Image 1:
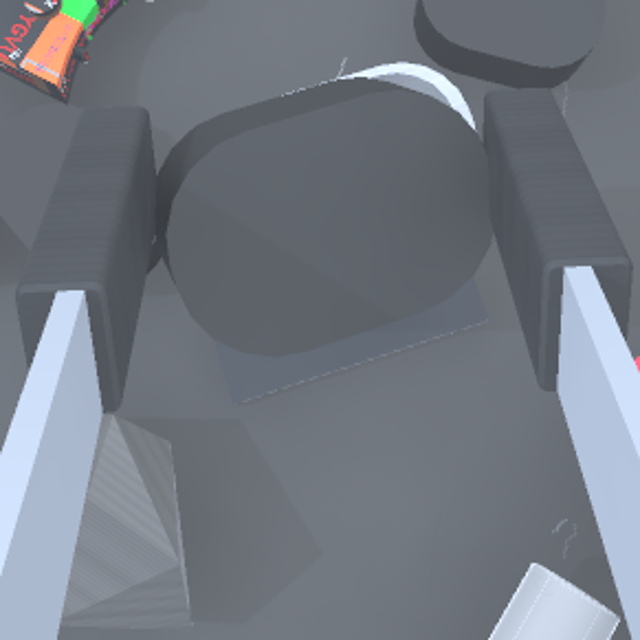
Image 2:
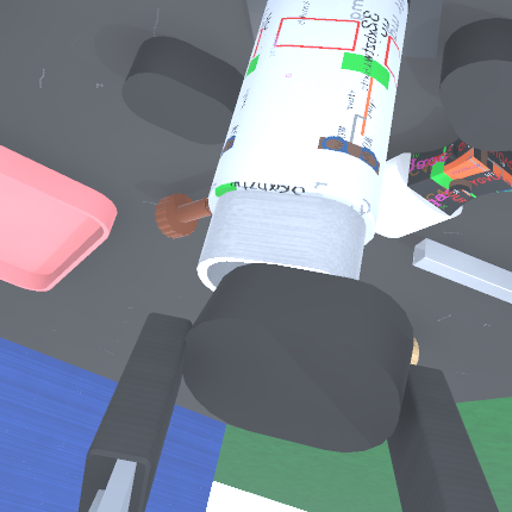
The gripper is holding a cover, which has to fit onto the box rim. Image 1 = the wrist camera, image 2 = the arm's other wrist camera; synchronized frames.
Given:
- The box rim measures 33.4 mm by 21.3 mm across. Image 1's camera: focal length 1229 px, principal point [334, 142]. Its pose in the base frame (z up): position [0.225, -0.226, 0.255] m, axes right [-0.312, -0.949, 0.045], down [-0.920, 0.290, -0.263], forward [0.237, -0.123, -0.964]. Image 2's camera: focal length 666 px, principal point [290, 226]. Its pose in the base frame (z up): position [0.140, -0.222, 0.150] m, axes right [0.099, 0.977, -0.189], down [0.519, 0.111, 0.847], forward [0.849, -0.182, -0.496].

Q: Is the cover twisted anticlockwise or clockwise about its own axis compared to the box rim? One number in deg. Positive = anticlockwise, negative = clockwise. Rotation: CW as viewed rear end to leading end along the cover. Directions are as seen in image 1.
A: 0
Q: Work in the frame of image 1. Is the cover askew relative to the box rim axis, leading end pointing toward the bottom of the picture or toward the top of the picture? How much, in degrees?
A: Up, 23°
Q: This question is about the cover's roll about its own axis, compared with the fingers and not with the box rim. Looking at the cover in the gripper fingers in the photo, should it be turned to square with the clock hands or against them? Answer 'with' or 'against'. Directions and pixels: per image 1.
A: with
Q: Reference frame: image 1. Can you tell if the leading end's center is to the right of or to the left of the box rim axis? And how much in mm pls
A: Left, 7.3 mm
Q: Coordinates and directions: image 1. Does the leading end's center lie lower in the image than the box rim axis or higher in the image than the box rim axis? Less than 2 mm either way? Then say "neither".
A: Lower
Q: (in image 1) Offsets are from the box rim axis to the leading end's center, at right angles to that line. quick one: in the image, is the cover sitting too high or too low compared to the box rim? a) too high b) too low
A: b
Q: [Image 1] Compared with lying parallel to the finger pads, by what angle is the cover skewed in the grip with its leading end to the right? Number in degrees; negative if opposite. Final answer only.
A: -13
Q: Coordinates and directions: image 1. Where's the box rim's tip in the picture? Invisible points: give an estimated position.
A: [357, 150]
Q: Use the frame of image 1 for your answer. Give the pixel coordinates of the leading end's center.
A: [305, 197]
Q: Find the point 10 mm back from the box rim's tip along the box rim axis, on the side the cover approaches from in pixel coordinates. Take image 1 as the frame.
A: [362, 130]
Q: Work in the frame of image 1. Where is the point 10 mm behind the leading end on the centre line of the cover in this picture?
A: [324, 212]
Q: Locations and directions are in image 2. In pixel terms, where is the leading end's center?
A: [310, 326]
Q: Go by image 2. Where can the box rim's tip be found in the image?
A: [275, 286]
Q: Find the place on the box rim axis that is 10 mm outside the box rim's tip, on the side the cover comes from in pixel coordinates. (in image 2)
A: [265, 331]
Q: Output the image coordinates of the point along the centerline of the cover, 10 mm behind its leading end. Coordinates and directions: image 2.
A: [295, 362]
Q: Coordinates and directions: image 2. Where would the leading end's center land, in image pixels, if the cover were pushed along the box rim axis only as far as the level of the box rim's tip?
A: [319, 279]
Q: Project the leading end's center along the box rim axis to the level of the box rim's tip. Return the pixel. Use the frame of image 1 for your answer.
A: [303, 213]
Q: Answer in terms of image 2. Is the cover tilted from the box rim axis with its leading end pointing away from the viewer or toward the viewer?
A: Away
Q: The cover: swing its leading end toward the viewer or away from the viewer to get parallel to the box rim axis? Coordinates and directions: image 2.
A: Toward
